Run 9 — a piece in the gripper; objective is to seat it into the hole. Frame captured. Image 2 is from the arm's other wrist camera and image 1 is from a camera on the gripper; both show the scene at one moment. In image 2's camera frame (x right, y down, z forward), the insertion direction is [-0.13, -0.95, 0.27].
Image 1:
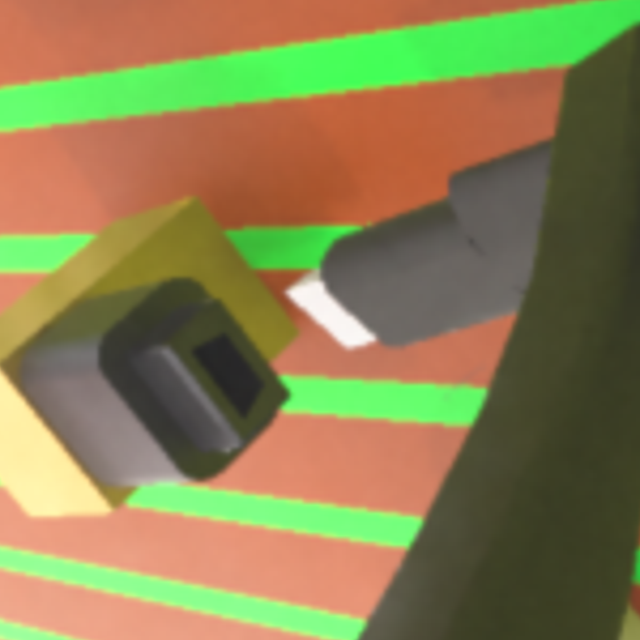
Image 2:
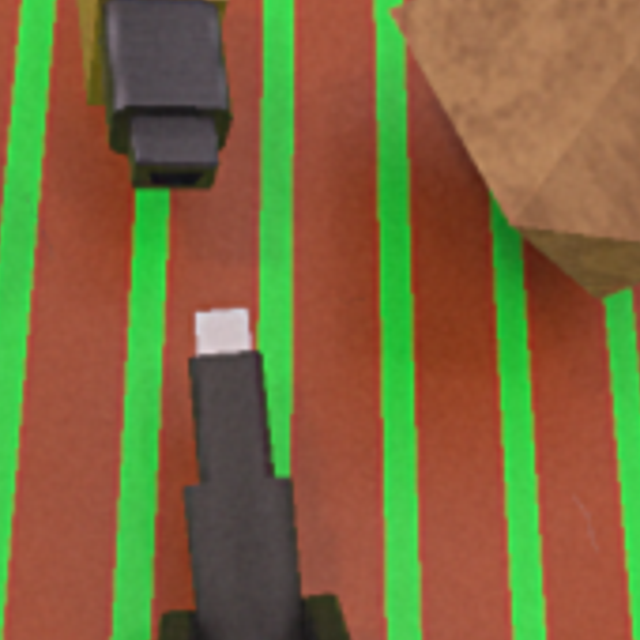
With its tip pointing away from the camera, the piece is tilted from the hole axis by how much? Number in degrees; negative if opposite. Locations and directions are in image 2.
-8

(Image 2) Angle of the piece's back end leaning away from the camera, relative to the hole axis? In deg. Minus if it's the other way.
8

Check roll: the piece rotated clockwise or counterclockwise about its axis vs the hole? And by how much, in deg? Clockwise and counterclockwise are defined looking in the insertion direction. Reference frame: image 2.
Counterclockwise, 12 degrees

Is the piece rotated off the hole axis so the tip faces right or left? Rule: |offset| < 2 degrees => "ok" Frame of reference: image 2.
ok

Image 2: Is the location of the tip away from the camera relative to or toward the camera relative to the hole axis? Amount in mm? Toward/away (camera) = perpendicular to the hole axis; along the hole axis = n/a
Away, 1.1 mm

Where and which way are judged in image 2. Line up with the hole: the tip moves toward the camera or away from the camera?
Toward

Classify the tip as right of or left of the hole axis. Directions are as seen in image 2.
Right

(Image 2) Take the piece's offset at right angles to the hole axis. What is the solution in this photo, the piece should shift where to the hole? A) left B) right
A
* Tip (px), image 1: [324, 307]
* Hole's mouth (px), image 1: [231, 372]
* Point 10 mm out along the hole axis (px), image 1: [305, 360]
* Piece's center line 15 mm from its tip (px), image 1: [484, 254]
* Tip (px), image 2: [221, 313]
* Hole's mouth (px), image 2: [175, 178]
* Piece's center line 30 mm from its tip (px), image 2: [248, 602]
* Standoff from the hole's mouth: 15.5 mm
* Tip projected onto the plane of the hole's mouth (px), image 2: [205, 181]
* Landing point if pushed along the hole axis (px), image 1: [206, 329]
